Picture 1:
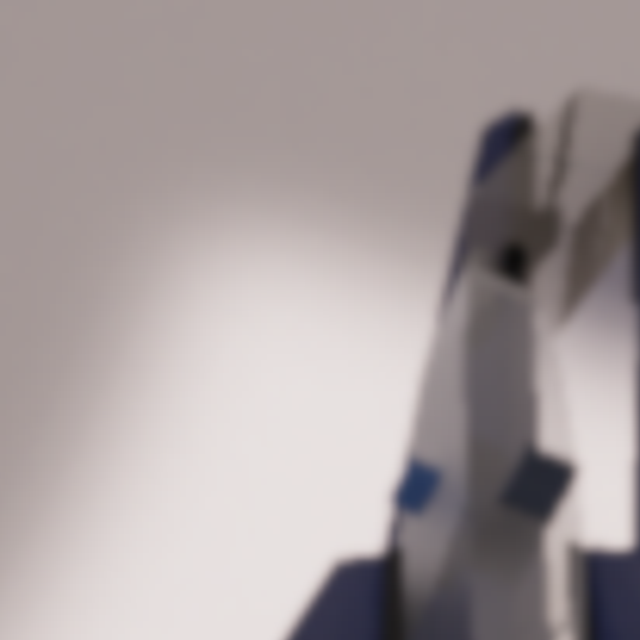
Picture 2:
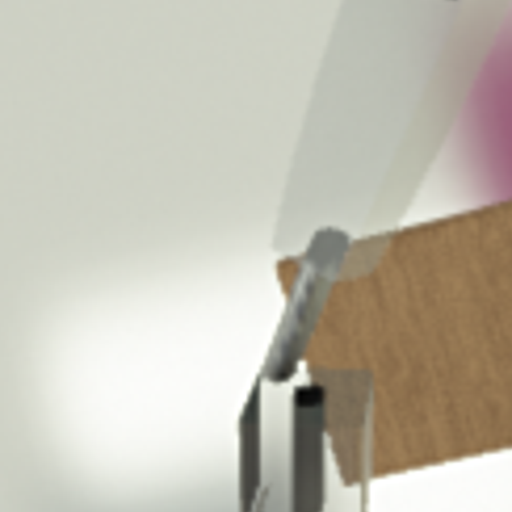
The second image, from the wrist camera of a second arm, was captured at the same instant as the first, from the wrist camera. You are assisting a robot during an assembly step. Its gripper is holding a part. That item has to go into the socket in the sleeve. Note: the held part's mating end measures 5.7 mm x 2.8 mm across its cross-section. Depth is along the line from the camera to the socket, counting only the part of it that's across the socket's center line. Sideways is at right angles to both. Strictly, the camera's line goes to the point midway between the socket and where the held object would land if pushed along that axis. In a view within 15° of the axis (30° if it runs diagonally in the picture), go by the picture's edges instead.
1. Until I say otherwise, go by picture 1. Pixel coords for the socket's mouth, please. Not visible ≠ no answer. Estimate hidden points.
(512,266)
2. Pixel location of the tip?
(478,267)
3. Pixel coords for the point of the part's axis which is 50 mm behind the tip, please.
(486,483)
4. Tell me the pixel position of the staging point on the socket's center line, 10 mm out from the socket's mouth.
(483,300)
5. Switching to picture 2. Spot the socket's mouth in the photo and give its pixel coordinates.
(308,394)
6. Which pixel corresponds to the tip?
(276,375)
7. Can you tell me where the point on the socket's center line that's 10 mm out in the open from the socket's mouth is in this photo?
(308,307)
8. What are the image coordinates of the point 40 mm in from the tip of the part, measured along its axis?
(424,9)
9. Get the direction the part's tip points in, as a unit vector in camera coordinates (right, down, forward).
[-0.36, 0.85, 0.38]
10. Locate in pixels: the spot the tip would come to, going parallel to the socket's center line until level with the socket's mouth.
(276,393)
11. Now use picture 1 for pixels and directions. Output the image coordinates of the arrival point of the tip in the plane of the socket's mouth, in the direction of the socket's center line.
(485,260)
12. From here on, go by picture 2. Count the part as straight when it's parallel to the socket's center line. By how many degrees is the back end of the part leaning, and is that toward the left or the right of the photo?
21°, toward the right.
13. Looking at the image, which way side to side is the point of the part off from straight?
Left
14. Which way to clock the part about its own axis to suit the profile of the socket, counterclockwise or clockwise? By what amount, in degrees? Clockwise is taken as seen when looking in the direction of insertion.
Unclear from this view: probably between 8° counterclockwise and 41° counterclockwise. A closer look or another angle would help.
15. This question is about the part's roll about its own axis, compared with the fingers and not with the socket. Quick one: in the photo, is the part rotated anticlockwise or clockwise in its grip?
It's rotated clockwise in its grip.
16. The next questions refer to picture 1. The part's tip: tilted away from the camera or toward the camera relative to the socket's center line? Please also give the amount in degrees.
Away, 14°
